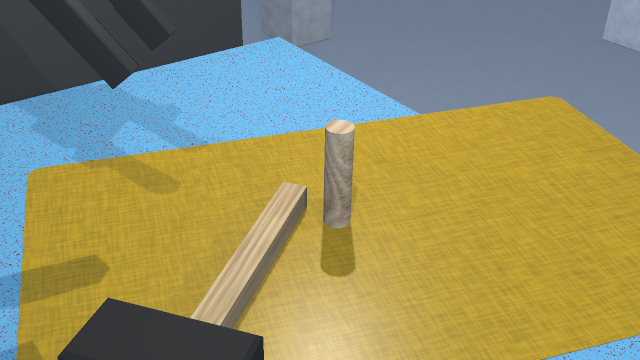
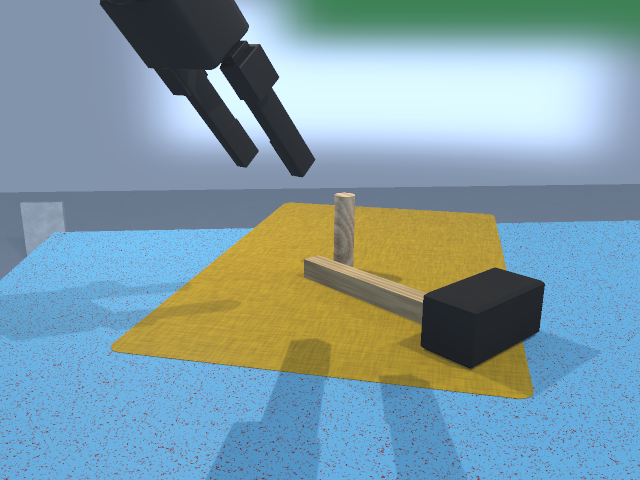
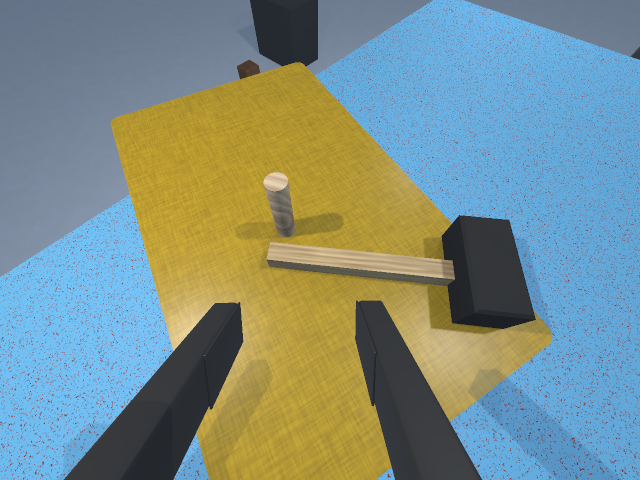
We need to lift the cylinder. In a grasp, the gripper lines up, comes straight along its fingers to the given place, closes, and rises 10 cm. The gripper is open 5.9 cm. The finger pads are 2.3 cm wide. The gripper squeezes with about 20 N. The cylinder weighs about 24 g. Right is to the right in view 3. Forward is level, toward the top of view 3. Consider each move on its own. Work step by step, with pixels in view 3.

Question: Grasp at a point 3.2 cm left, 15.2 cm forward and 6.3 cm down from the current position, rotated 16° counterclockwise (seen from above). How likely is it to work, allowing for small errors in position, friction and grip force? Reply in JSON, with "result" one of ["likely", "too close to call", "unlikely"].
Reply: Open fingertips: (248, 184) and (305, 171)
Their height above the table: 8.5 cm
Way in: clear.
The fingers overlap it by 1.8 cm from their tips.
Width at the pads: 2.2 cm
Once gripped, the pads press on it head-on.
Weight: about 24 g
Center of mass: (281, 208)
The pads can hold that.
Answer: {"result": "likely"}

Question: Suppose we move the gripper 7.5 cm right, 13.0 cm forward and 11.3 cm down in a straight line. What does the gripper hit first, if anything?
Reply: Path of the gripper's tip: (298, 321) to (376, 223)
Height above the table: 14.8 cm to 3.5 cm
Nothing is in the way.
Answer: Nothing

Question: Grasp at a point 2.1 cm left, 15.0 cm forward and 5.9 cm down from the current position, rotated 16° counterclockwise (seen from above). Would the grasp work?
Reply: Open fingertips: (257, 183) and (315, 170)
Their height above the table: 8.9 cm
Way in: clear.
The fingers overlap it by 1.2 cm from their tips.
Width at the pads: 2.3 cm
Once gripped, the pads press on it about 5° from head-on.
Weight: about 24 g
Center of mass: (281, 208)
The pads can hold that.
Answer: Yes

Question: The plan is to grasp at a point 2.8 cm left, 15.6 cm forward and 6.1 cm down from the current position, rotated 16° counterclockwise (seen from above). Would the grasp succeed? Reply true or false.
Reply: Open fingertips: (251, 180) and (309, 167)
Their height above the table: 8.7 cm
Way in: clear.
The fingers overlap it by 1.5 cm from their tips.
Width at the pads: 2.3 cm
Once gripped, the pads press on it head-on.
Weight: about 24 g
Center of mass: (281, 208)
The pads can hold that.
Answer: true

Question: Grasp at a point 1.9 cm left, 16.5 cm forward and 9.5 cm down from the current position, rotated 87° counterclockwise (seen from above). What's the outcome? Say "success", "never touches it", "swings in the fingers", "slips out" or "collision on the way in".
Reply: Open fingertips: (291, 210) and (295, 168)
Their height above the table: 5.3 cm
Way in: a finger hits the cylinder at (287, 202).
Answer: collision on the way in
